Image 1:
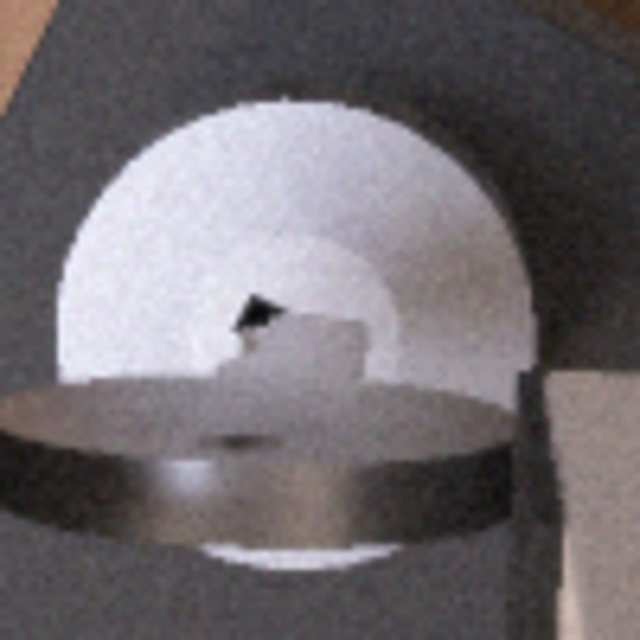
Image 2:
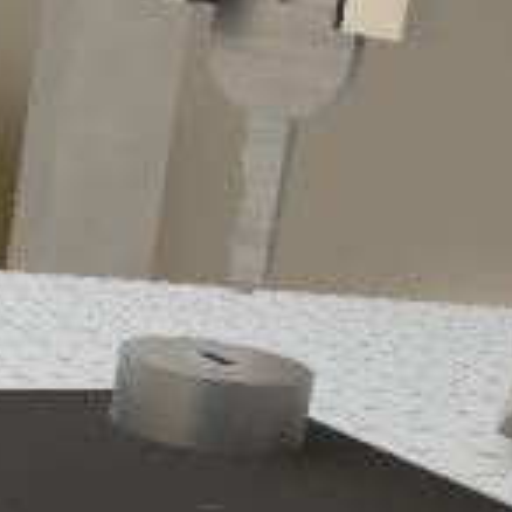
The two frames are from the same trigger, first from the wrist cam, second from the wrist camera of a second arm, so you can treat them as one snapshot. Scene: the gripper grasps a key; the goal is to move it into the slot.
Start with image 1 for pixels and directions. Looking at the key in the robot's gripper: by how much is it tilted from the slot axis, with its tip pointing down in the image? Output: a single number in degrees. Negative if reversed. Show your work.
Tip at (307, 335)
50 mm back along its center line: (234, 504)
If it were straight, that would be at (252, 580)
The difference has a component of 75.2 px up in the image
At about 23.27 px/mm, that's 75.2 / 23.27 = 3.2 mm
Its back end leans asin(3.2 / 50) = 4° that way, so its tip points down in the image
Answer: 4
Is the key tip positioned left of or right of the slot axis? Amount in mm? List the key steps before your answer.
Tip at (307, 335), slot at (294, 339)
Gap along the axis ≈ 10.2 mm
Pushed straight in, it lands at (314, 301)
Its miss has a component of 20.1 px right
Scale that way ≈ 16.24 px/mm
Offset = 20.1 / 16.24 = 1.2 mm
Answer: 1.2 mm right
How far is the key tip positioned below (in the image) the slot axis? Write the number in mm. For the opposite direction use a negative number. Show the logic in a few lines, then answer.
Tip at (307, 335), slot at (294, 339)
Gap along the axis ≈ 10.2 mm
Pushed straight in, it lands at (314, 301)
Its miss has a component of 37.6 px up in the image
Scale that way ≈ 15.93 px/mm
Offset = 37.6 / 15.93 = 2.4 mm
Answer: -2.4
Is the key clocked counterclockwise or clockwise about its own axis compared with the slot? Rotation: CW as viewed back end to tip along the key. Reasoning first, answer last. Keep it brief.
Across its tip, its midline runs from (288, 334) to (325, 336)
Matched to the slot, that would run from (290, 326) to (323, 344)
So it's rolled about 26° counterclockwise
Answer: Counterclockwise
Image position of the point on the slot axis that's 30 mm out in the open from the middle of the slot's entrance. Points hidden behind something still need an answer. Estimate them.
(265, 457)
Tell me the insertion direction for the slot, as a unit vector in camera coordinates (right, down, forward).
[0.05, -0.22, 0.97]
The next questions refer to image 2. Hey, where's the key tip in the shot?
(242, 293)
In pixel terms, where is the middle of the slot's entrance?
(217, 359)
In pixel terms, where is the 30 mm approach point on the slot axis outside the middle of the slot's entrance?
(248, 162)
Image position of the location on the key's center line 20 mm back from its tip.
(264, 162)
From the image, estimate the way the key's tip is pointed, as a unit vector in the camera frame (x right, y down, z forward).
[-0.17, 0.98, 0.12]
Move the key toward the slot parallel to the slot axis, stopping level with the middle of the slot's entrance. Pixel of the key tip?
(231, 359)
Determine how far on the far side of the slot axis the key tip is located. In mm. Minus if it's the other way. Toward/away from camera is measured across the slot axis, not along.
1.6
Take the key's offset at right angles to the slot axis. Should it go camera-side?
Yes.
